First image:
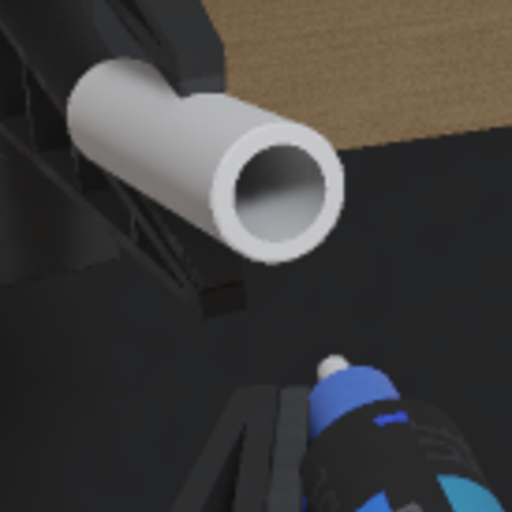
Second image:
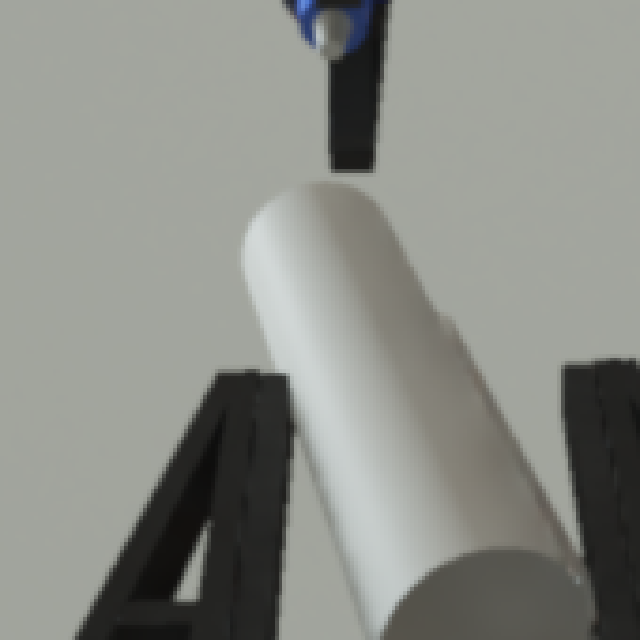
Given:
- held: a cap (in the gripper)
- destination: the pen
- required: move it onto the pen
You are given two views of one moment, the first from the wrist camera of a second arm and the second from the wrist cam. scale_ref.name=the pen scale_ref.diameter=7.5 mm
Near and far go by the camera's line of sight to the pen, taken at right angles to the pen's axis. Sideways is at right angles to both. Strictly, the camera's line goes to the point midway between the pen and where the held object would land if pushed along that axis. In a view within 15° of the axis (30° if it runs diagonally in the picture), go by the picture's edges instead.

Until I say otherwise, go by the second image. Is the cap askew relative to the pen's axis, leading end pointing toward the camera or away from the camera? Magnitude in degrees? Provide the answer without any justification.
away, 11.4°
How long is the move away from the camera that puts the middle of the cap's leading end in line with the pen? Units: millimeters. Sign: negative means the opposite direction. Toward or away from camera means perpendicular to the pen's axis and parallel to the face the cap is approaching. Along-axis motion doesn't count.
-2.5
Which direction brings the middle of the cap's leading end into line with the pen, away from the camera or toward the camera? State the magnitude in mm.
toward, 2.5 mm
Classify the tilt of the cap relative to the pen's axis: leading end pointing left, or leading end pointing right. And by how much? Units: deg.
left, 13.0°
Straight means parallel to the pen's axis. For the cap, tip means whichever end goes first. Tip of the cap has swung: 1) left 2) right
1
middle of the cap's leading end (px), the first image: [280, 193]
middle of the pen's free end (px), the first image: [332, 369]
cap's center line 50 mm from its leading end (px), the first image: [123, 114]
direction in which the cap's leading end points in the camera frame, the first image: [0.45, 0.07, -0.89]
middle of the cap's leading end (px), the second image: [317, 249]
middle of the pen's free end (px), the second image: [331, 51]
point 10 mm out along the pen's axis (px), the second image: [326, 106]
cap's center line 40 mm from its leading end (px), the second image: [437, 532]
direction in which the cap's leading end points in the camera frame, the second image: [-0.24, -0.29, 0.93]
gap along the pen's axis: 28.4 mm
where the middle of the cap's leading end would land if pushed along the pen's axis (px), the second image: [332, 73]
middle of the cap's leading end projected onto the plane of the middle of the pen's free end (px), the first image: [365, 363]
